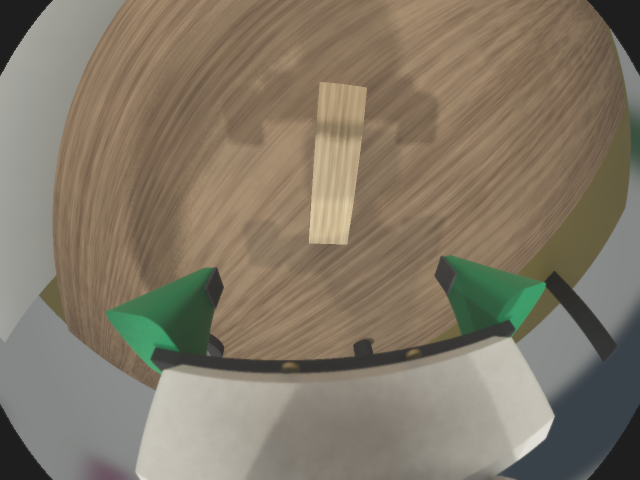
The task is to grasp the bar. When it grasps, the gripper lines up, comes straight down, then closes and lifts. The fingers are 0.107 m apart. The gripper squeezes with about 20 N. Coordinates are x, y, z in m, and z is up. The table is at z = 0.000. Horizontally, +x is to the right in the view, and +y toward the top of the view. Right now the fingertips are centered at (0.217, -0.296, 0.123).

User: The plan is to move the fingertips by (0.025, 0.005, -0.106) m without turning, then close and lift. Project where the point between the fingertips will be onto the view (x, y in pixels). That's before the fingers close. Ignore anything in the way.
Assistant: (348, 190)

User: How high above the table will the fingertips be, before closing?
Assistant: 0.017 m

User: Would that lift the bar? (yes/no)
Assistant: yes
